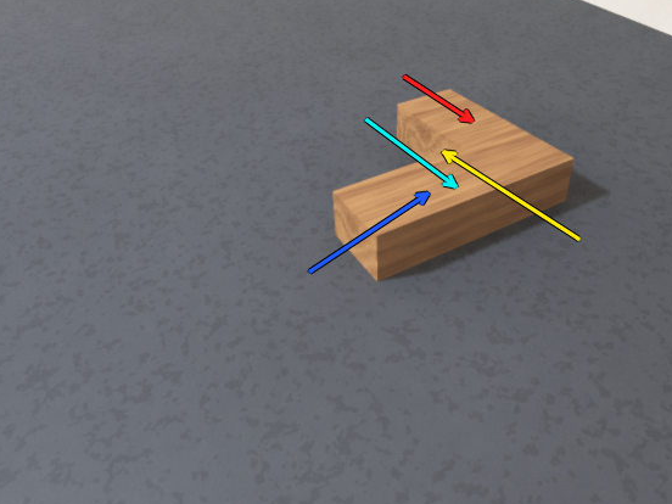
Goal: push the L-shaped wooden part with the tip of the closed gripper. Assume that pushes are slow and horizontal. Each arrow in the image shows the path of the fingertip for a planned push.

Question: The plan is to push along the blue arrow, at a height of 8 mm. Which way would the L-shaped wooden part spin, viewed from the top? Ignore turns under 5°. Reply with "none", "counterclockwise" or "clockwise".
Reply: none
